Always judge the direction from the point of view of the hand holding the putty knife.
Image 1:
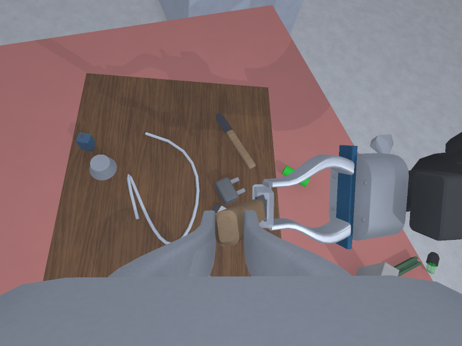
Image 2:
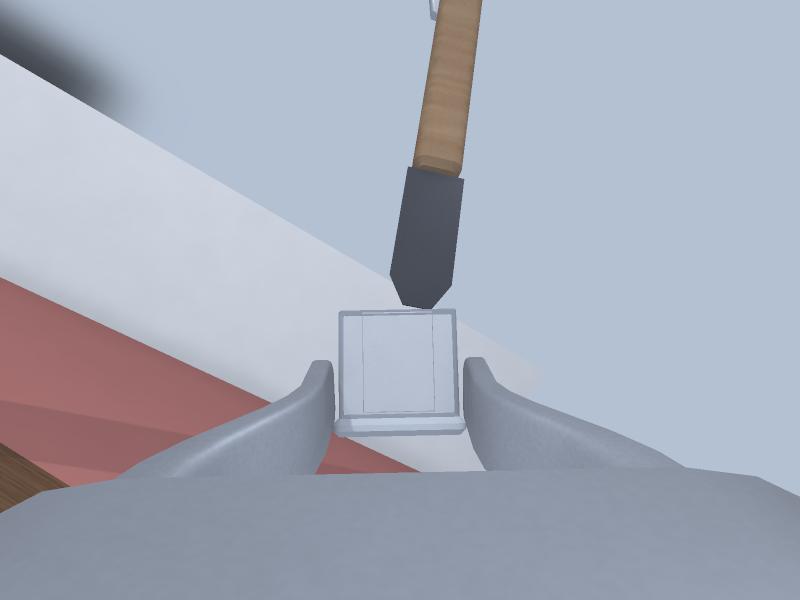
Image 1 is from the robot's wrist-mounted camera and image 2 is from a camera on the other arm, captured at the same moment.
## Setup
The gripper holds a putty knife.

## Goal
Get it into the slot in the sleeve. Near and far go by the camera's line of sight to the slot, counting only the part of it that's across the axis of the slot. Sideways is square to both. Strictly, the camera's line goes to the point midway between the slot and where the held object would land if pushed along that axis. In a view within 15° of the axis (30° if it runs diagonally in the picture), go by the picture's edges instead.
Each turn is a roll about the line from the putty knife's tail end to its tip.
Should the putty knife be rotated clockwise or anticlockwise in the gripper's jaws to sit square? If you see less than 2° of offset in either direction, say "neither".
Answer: Clockwise
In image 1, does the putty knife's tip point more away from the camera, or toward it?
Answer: Away
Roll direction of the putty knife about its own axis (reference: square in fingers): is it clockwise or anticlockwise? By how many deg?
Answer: Anticlockwise, 7.3°
